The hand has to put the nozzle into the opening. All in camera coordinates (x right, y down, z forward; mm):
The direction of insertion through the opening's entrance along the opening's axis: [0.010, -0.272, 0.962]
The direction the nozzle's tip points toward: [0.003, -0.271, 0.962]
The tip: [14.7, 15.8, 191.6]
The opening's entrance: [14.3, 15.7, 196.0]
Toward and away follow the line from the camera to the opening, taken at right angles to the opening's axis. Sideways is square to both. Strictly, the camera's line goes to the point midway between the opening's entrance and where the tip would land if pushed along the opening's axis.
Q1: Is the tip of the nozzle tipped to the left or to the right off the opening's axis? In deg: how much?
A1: 0°
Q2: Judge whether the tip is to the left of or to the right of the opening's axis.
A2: Right
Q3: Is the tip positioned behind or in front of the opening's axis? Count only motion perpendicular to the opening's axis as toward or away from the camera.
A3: In front
